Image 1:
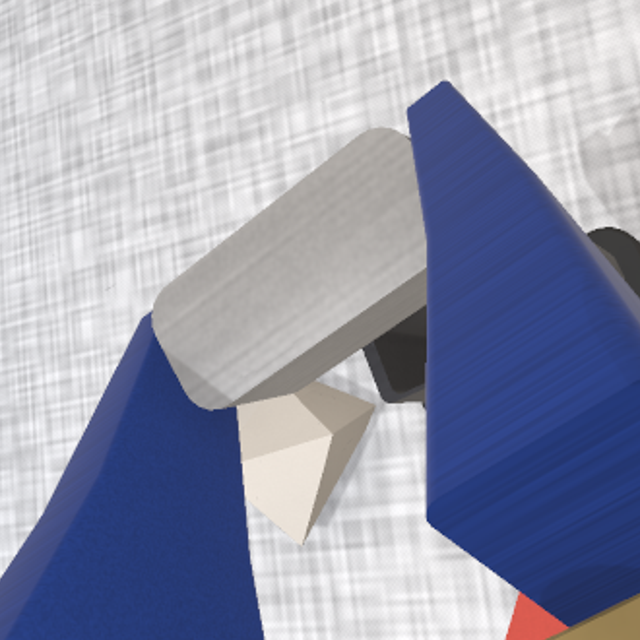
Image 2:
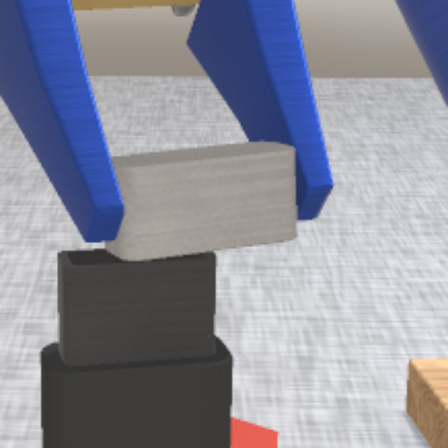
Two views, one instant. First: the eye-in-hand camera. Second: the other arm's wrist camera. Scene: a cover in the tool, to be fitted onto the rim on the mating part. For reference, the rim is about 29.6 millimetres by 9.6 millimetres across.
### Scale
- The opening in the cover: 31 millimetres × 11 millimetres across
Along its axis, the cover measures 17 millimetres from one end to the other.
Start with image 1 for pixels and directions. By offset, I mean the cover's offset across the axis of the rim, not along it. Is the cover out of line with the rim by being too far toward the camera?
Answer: No

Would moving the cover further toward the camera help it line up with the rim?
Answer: Yes

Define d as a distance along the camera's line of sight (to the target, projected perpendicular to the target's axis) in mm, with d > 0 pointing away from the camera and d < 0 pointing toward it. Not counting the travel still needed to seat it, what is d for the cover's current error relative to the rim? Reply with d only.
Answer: 13.9

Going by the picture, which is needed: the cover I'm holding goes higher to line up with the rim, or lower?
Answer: lower

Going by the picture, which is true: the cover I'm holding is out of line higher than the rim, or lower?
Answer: higher

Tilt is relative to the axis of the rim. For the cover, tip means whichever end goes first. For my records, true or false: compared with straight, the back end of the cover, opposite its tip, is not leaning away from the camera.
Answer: True

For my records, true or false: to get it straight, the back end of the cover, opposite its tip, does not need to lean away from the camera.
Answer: False

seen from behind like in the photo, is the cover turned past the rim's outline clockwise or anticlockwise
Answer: anticlockwise

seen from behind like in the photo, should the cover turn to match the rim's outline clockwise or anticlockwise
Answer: clockwise

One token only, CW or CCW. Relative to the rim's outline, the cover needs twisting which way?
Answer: CW

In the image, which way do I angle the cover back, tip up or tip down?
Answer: Tip down

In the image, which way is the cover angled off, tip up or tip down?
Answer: Tip up
